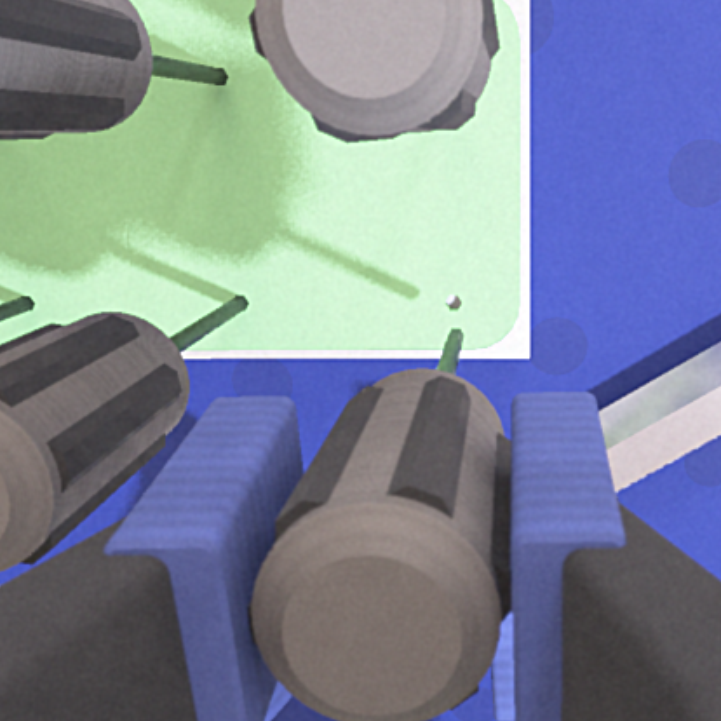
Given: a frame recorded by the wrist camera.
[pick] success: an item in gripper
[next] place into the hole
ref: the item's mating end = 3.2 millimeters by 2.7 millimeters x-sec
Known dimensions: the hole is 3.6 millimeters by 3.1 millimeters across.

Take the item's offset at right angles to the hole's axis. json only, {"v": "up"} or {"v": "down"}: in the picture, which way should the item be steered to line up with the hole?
{"v": "up"}

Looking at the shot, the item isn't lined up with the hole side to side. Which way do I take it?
Left
